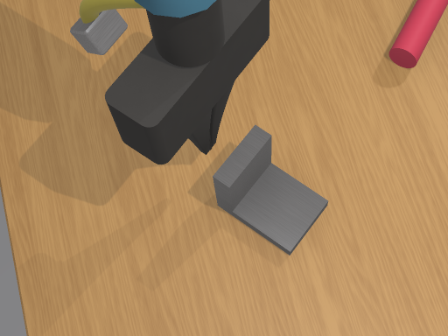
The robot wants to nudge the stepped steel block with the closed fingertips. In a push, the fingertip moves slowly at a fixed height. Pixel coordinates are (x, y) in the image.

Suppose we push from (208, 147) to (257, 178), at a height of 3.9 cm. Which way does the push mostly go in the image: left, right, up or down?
right

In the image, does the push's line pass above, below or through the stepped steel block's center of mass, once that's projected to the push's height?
Through it

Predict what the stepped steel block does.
It slides along with almost no turn.
